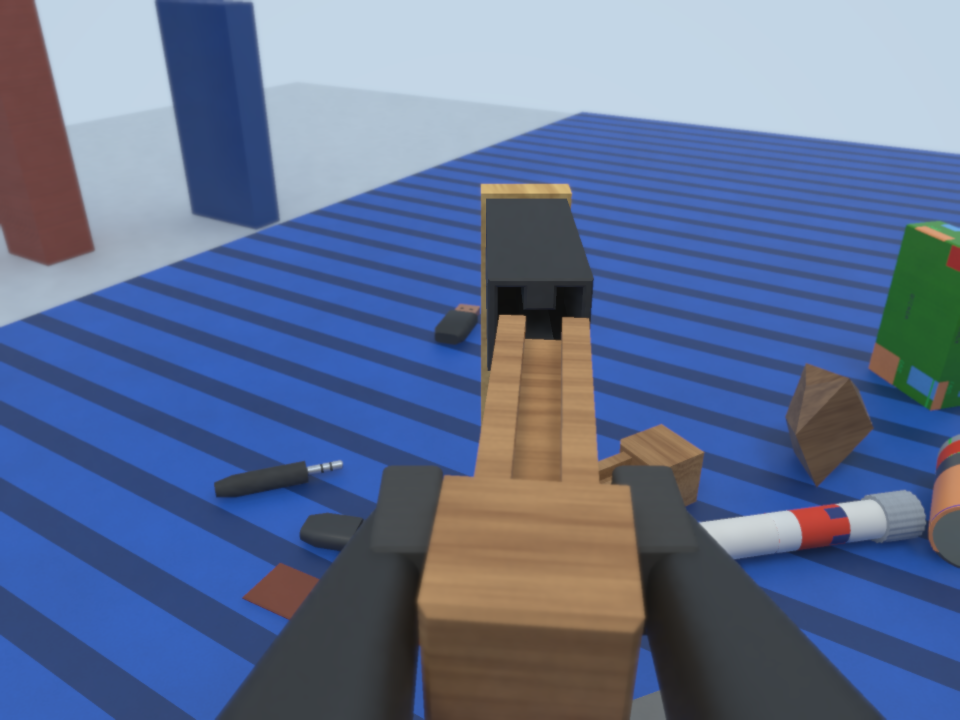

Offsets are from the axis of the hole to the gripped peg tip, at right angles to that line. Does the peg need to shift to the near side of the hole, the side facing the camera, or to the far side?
near
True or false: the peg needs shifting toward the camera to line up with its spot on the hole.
True
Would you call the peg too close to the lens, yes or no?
No
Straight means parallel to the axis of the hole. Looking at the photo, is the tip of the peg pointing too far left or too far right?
It's pointing too far right.
